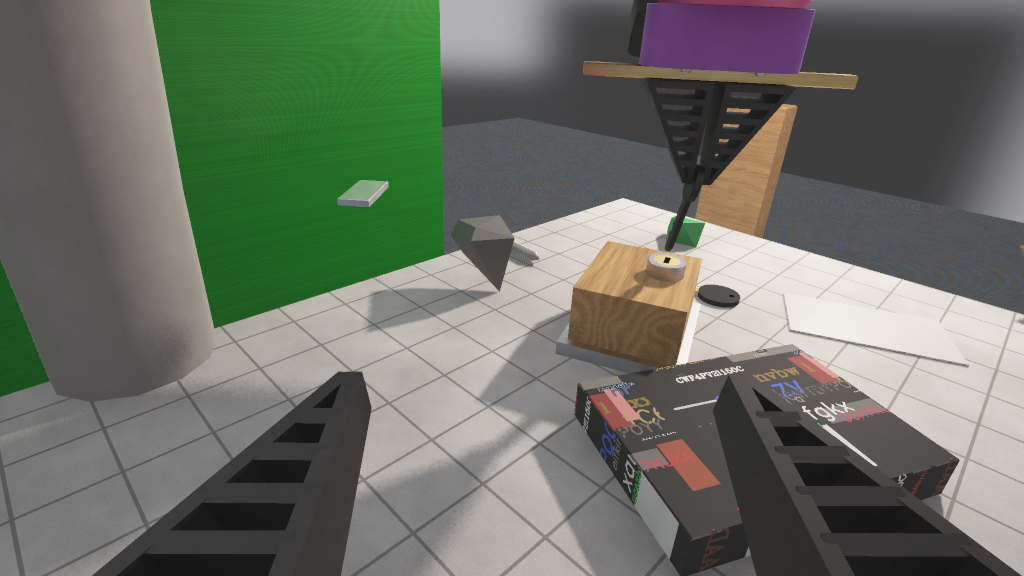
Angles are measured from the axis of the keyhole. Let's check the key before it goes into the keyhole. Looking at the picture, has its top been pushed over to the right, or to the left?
Right
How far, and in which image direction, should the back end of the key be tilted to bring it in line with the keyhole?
10° to the left
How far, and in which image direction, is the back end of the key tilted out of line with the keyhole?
10° to the right
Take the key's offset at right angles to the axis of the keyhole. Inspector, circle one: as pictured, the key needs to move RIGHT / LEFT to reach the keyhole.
Right
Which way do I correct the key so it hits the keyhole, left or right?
right
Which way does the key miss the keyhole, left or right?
left
